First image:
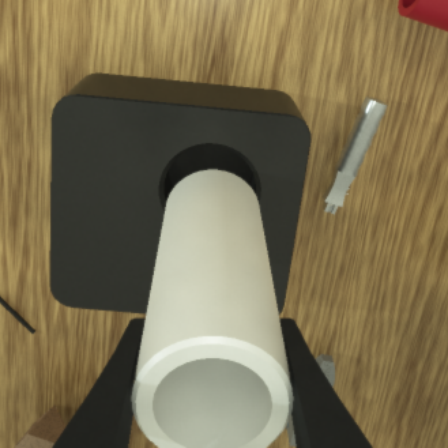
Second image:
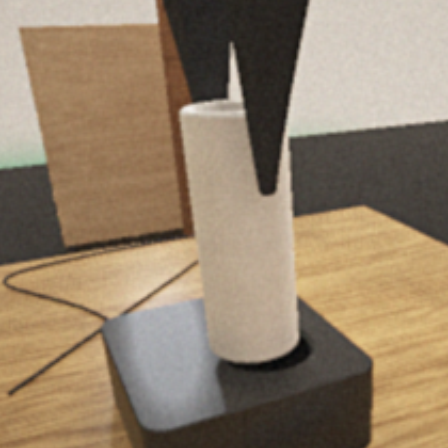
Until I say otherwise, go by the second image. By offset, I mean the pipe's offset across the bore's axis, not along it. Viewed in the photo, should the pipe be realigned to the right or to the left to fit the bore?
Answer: Right

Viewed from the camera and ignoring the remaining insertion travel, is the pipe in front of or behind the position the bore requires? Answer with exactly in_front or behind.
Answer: in_front
